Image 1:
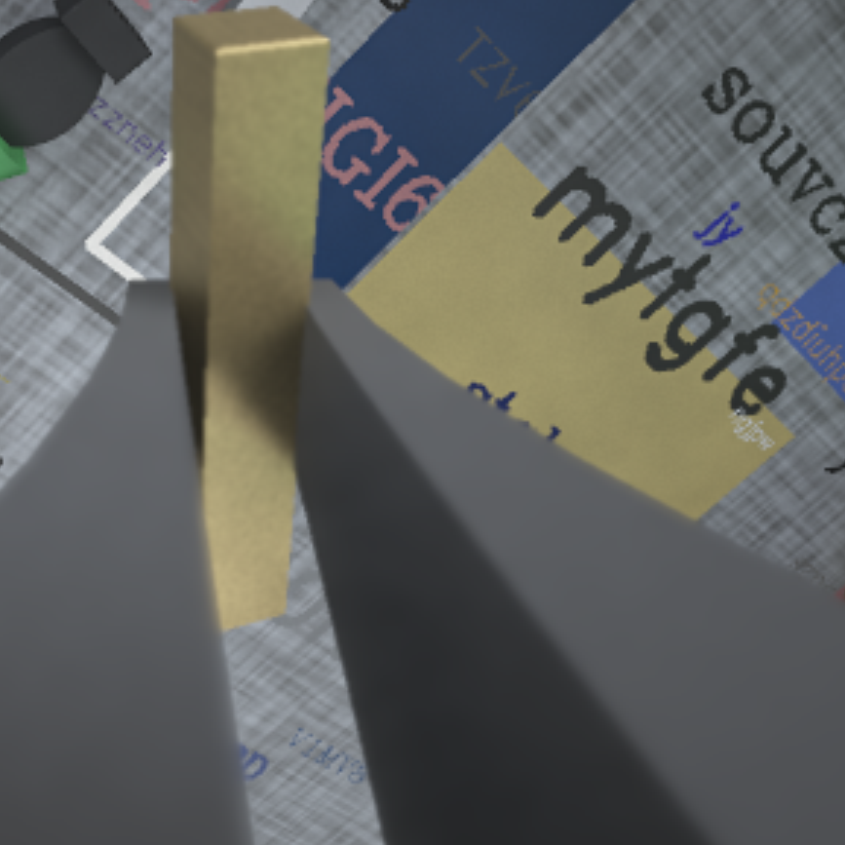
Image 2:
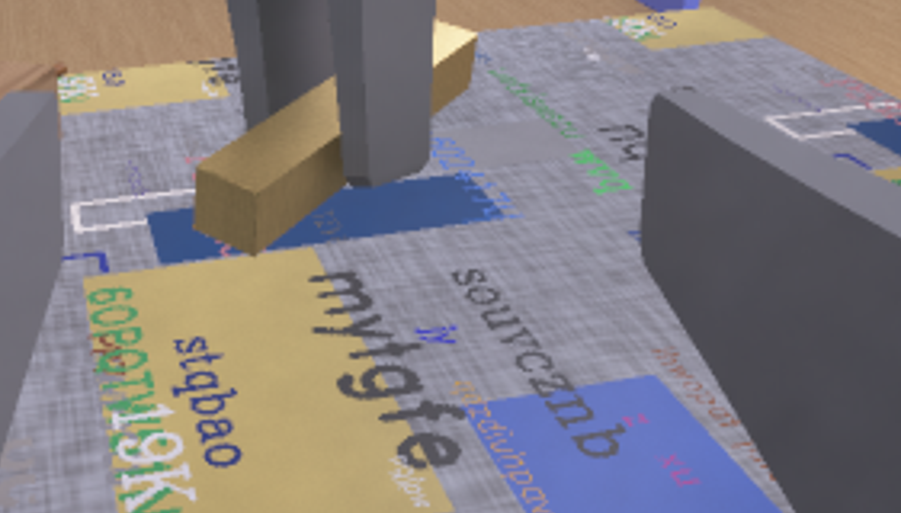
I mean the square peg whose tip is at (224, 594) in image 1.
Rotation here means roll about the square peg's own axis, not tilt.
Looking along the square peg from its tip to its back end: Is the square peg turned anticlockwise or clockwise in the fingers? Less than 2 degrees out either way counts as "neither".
clockwise

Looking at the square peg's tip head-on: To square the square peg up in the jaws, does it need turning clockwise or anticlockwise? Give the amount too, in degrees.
19 degrees anticlockwise

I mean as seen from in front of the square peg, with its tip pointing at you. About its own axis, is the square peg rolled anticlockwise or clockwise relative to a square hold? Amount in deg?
19 degrees clockwise
